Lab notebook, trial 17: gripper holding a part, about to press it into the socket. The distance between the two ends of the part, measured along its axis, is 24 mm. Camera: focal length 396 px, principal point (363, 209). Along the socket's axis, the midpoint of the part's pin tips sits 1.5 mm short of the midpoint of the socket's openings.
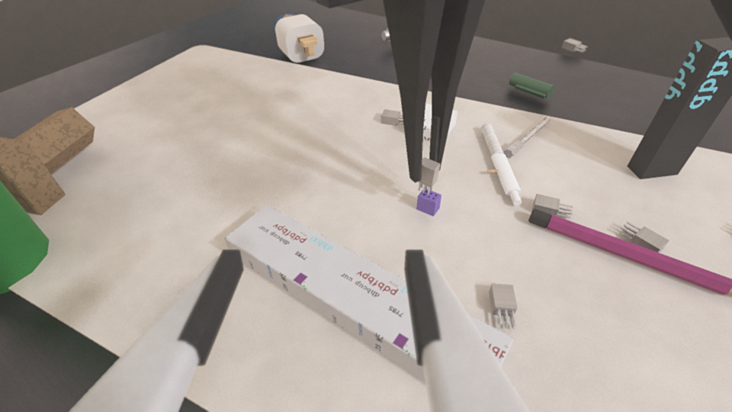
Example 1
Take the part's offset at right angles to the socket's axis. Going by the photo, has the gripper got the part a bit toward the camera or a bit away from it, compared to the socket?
A bit away from the camera, 1.9 mm.

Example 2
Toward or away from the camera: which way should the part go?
Toward the camera

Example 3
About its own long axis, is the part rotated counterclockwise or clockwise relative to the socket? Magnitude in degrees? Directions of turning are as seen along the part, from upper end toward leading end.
Unclear from this view: somewhere between 7° clockwise and 22° counterclockwise. I'd look again from closer, or from another side.

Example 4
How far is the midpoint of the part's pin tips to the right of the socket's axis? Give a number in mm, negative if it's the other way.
-3.6

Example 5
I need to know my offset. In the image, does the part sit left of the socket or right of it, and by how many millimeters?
Left of it, 3.6 mm

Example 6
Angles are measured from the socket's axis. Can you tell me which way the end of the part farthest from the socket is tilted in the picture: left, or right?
Right

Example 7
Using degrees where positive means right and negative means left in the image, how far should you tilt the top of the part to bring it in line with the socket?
-3°

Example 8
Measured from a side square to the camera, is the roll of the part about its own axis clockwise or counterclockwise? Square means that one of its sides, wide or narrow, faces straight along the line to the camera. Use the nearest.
clockwise

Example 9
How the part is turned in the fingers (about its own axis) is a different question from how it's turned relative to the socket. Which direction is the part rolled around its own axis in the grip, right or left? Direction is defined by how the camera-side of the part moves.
right

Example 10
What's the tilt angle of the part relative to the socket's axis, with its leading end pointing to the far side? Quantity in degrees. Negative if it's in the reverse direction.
2

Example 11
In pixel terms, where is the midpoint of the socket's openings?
(429, 194)

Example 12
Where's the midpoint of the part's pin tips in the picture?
(424, 190)

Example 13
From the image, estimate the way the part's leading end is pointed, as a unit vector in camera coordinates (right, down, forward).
[-0.01, 0.68, 0.73]

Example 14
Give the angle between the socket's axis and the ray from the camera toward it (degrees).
48

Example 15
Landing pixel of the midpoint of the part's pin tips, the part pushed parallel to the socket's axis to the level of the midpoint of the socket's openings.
(424, 192)

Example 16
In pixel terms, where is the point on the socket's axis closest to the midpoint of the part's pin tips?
(429, 193)
